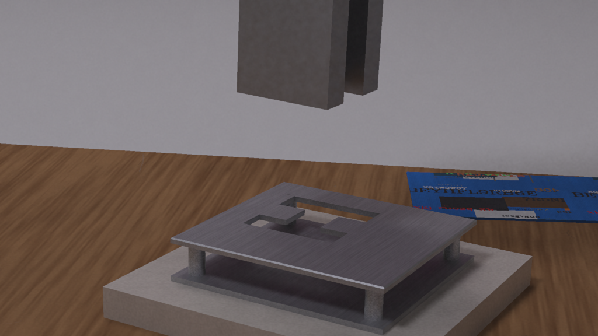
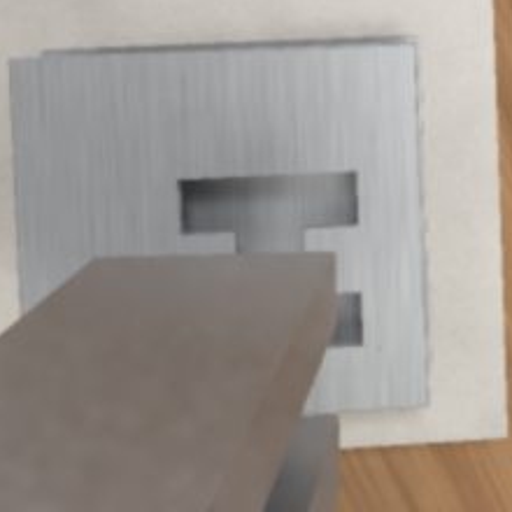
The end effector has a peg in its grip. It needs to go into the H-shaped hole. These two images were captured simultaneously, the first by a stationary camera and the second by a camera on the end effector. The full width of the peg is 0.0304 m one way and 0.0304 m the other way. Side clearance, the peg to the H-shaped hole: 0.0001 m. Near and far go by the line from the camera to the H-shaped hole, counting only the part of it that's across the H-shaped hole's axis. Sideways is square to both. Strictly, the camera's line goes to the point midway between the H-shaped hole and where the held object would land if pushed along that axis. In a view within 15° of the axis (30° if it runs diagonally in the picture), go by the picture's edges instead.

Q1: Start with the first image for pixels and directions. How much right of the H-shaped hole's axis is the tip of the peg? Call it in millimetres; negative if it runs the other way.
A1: -2.2
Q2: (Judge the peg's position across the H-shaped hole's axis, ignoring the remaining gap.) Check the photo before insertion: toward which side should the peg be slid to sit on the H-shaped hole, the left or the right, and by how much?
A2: The right, 2.2 mm
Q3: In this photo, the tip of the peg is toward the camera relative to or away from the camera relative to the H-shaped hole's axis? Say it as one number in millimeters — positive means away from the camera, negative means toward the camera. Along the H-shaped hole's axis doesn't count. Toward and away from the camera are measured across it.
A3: +0.4
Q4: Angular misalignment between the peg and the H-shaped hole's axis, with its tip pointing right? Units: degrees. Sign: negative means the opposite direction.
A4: -1
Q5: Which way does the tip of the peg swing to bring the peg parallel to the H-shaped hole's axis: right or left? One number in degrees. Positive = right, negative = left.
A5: +1
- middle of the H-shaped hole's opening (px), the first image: x=312, y=218
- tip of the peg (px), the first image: x=308, y=90
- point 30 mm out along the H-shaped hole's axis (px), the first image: x=314, y=123
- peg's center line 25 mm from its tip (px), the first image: x=312, y=6
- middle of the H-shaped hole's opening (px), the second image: x=270, y=263
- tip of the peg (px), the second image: x=218, y=372
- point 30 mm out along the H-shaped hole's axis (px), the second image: x=222, y=343
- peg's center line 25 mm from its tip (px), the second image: x=140, y=497
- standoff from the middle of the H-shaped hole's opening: 39.7 mm
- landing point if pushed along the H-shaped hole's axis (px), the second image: x=283, y=258
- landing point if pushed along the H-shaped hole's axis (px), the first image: x=305, y=217
